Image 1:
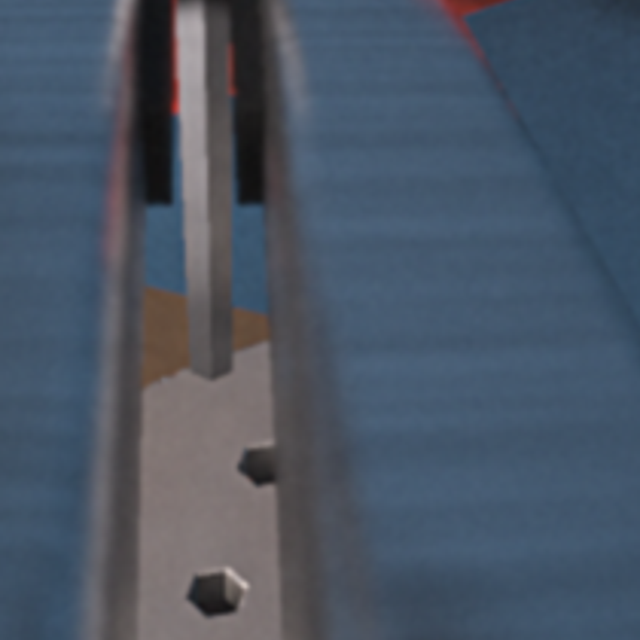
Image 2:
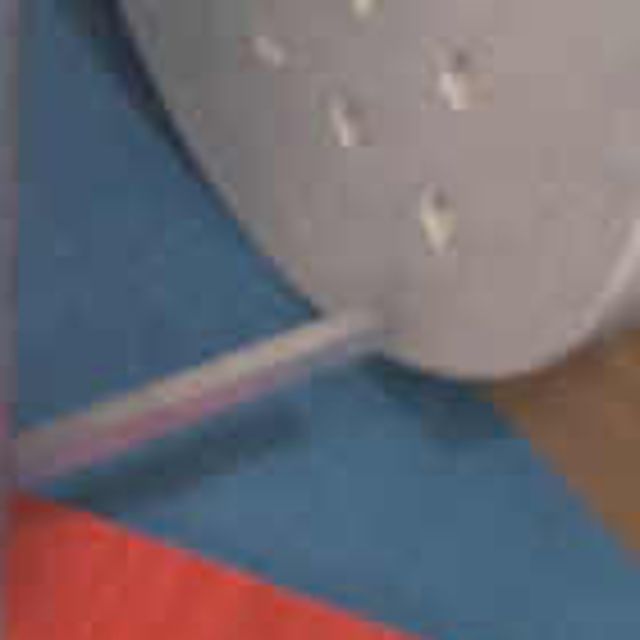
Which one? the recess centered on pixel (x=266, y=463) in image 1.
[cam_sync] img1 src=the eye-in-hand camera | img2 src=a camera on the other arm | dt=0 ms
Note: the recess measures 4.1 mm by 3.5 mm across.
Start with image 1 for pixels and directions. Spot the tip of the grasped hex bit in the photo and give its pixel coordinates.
(211, 364)

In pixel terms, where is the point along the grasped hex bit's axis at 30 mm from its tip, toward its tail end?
(204, 38)

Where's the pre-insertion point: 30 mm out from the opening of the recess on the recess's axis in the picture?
(276, 172)

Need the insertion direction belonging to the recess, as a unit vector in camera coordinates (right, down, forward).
[0.00, 0.78, 0.63]

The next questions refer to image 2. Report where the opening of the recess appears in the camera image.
(440, 218)

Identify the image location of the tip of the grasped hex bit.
(383, 322)

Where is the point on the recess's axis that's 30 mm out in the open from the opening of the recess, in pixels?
(37, 364)

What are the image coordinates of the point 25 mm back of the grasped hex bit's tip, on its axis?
(39, 454)

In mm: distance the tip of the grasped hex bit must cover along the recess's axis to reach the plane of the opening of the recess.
7 mm

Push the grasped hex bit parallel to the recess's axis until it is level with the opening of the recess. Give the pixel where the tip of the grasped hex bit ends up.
(478, 286)

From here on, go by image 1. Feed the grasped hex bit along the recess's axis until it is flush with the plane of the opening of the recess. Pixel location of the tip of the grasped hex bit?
(212, 426)

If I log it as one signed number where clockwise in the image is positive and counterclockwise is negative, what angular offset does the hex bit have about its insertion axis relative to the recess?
-19°

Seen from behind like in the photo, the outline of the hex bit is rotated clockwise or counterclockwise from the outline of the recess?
counterclockwise

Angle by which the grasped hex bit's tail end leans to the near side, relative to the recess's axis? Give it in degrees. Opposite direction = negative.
0

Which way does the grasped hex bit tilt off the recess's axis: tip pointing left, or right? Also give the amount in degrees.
Right, 1 degree

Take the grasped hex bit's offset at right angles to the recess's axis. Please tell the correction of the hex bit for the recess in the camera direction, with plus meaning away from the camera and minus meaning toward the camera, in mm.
-3 mm

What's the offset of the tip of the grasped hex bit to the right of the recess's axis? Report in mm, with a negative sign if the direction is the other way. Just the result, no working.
-4

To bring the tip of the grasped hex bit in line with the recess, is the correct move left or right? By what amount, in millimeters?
Right, 4 mm
